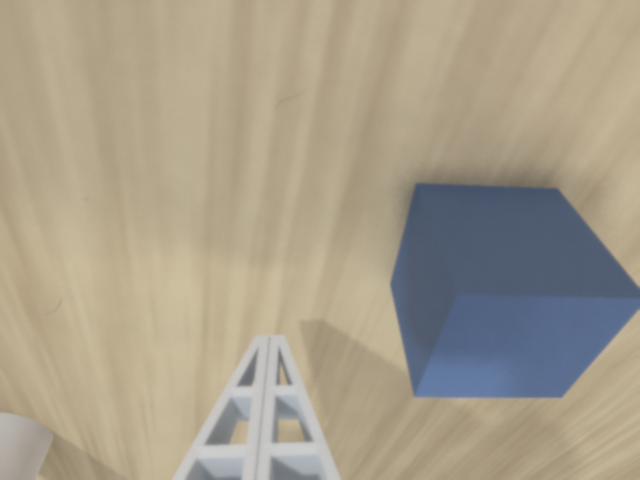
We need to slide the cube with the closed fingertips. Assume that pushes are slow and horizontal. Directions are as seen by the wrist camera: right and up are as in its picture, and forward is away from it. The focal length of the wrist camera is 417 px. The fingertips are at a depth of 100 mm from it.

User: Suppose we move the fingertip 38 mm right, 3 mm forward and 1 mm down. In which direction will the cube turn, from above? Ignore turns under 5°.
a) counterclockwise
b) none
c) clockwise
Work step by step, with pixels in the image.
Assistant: The push goes from [270, 341] to [426, 344].
In the image, it goes mostly right.
The center of mass is at [488, 289]. Projected to the push's height, it's at [492, 300].
The push's line passes below the center of mass.
Pushing right, below the center of mass, turns it counterclockwise.
Answer: a

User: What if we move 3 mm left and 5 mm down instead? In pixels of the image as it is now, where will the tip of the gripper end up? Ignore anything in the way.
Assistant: [256, 364]
